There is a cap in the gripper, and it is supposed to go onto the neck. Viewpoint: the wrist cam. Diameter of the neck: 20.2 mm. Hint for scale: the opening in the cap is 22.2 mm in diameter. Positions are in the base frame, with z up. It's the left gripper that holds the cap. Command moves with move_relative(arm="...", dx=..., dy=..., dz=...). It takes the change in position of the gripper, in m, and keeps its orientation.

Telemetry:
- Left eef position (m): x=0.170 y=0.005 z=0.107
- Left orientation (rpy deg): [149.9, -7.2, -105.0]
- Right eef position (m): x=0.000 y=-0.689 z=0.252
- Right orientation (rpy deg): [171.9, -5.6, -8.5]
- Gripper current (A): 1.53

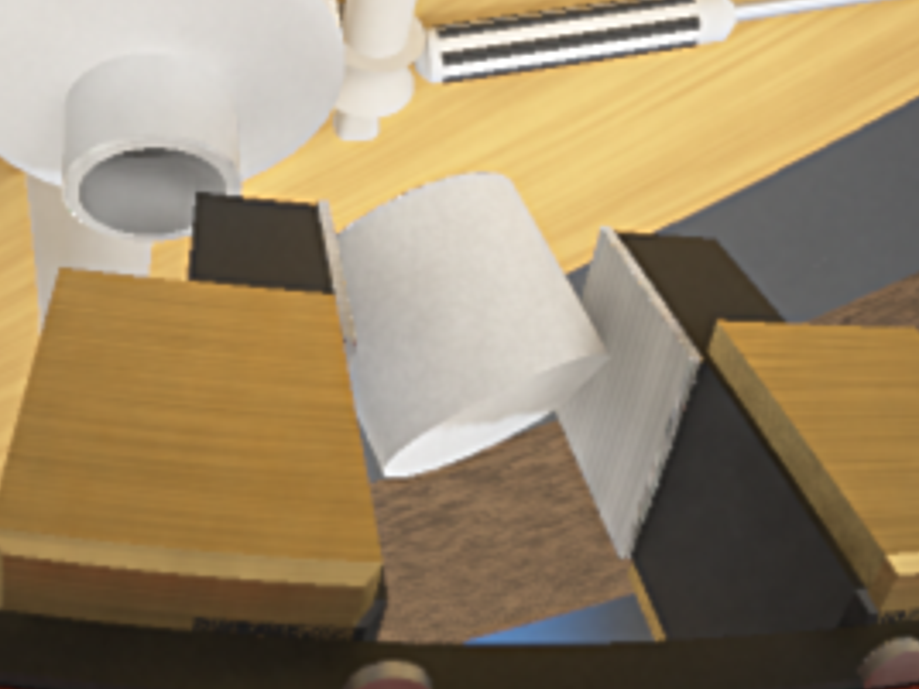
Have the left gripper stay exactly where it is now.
move_relative(arm="left", dx=0.000, dy=0.000, dz=0.000)

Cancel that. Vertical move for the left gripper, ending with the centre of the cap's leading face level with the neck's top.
move_relative(arm="left", dx=0.000, dy=0.000, dz=-0.006)
